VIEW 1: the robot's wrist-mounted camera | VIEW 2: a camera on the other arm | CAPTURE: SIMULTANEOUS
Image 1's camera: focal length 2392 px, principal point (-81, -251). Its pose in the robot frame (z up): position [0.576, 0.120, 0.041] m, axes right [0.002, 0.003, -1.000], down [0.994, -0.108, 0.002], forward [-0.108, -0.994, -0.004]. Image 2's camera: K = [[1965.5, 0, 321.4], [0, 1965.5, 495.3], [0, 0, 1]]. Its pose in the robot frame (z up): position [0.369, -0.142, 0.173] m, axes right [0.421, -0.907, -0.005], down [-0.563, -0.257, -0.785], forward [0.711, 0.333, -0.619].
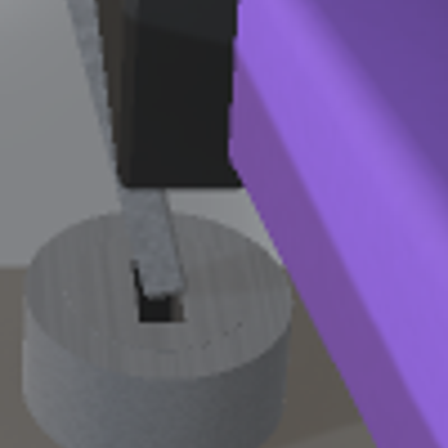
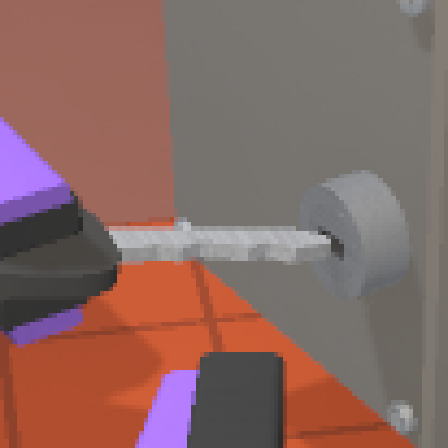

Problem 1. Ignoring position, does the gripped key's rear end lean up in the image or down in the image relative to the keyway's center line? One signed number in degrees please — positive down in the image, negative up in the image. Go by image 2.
-17
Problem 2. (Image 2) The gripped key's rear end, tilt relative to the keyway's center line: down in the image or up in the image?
Up
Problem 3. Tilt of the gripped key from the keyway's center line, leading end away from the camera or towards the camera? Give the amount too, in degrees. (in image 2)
Towards, 1°
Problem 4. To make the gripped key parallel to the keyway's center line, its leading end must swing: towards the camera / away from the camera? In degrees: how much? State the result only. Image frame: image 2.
Away, 1°
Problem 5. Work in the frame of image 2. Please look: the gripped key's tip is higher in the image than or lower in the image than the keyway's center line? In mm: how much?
0 mm
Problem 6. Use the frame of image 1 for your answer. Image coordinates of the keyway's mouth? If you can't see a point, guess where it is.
(158, 290)
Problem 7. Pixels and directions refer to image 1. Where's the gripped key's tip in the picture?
(167, 285)
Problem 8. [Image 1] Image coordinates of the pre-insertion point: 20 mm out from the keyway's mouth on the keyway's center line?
(171, 29)
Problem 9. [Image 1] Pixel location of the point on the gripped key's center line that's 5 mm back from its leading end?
(153, 234)
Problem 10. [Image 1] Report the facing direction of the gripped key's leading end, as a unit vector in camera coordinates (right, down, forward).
[0.23, 0.78, 0.58]
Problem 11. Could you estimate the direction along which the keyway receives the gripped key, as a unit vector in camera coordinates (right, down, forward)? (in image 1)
[0.00, 0.90, 0.43]
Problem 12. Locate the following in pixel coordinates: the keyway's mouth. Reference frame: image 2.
(331, 243)
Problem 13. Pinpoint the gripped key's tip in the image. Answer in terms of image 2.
(327, 246)
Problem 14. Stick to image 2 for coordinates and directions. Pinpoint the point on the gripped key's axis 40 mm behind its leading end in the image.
(64, 246)
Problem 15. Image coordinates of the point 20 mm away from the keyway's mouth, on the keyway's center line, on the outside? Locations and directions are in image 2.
(213, 284)
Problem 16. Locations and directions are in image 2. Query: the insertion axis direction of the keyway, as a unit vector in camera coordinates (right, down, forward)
[0.83, -0.35, 0.43]
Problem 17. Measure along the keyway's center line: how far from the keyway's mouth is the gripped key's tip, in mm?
1 mm
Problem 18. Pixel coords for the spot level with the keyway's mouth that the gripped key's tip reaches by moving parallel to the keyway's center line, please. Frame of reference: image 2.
(330, 245)
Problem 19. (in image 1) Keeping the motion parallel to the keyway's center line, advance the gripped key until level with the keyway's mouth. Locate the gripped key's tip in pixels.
(166, 292)
